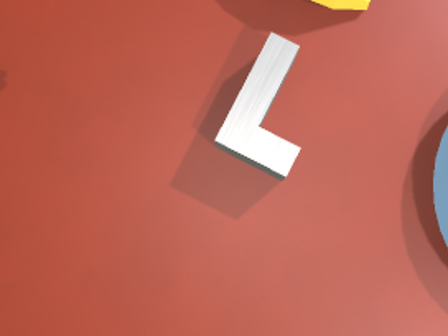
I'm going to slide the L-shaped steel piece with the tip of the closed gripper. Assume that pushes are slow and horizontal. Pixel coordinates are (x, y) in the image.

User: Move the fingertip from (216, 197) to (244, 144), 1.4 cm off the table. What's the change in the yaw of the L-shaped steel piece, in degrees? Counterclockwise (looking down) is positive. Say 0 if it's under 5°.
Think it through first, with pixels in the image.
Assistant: In the image, it goes mostly up.
The center of mass is at (260, 114).
The push's line passes through the center of mass.
Pushing up, through the center of mass, slides it with almost no turn.
Answer: 0
